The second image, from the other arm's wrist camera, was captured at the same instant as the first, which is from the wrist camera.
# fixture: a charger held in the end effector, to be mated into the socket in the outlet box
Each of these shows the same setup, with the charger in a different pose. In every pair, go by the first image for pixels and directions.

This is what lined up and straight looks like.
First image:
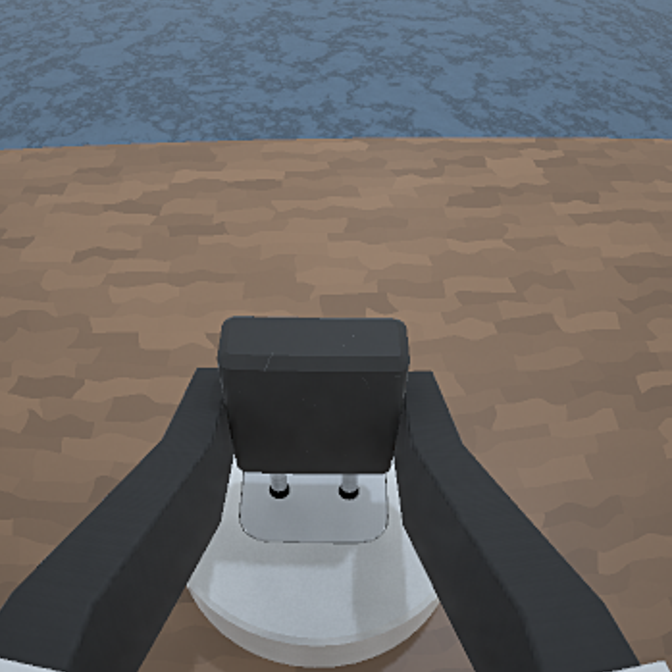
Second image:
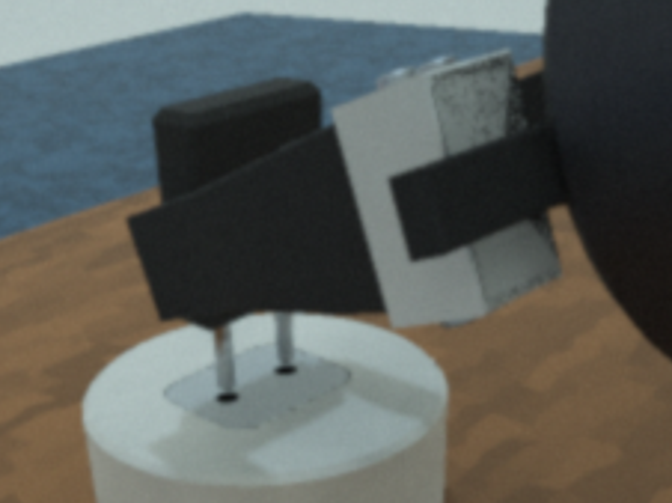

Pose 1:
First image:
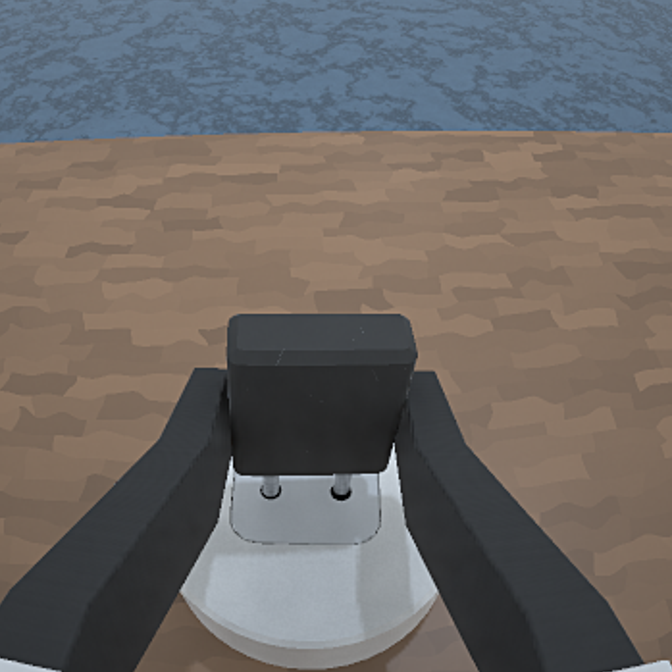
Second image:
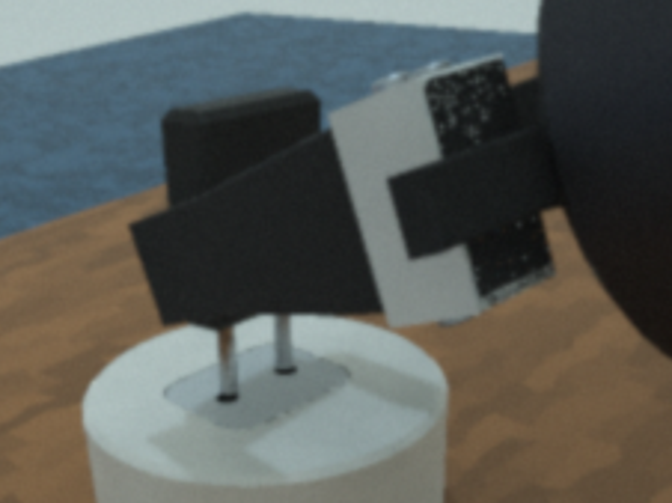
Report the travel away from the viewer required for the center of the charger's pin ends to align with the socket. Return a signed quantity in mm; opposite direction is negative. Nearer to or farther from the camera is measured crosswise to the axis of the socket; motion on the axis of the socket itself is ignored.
0
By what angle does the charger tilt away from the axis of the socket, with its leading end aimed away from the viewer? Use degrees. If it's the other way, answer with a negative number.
-3
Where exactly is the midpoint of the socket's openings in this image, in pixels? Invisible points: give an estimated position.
(305, 491)
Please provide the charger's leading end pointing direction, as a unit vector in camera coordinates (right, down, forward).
[-0.07, 0.82, 0.57]

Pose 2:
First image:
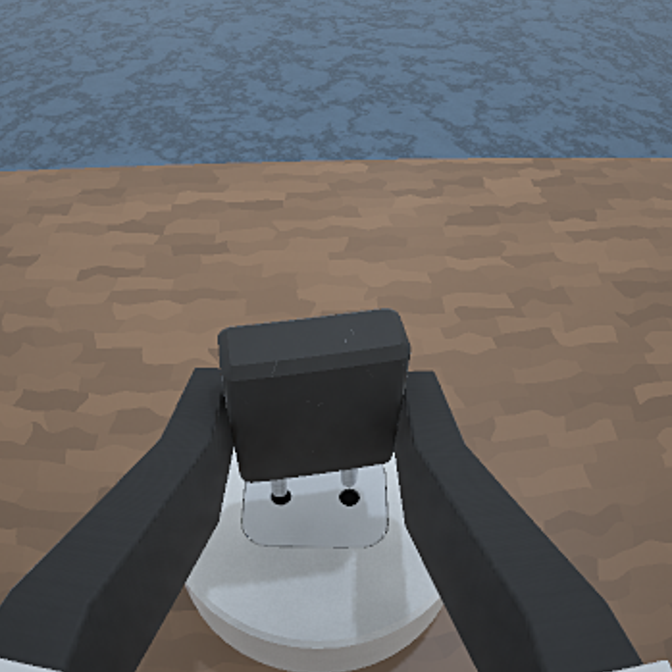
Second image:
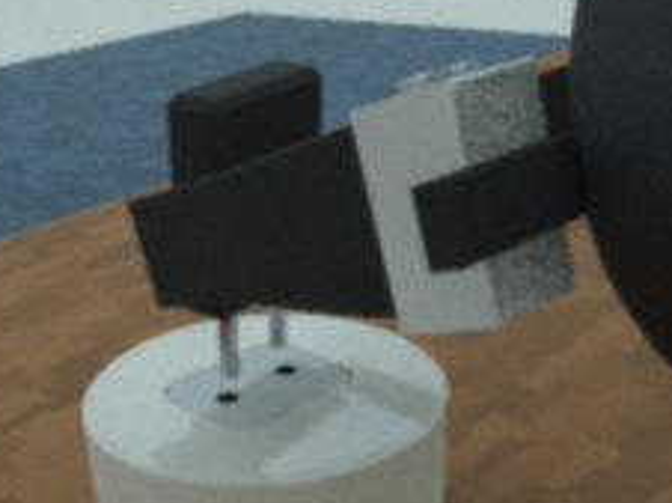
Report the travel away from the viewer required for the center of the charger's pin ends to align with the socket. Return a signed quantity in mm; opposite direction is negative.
0
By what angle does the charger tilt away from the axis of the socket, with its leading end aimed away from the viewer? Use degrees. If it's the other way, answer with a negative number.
3
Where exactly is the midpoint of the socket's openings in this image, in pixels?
(315, 497)
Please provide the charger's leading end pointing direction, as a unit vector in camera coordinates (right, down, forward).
[-0.01, 0.79, 0.61]
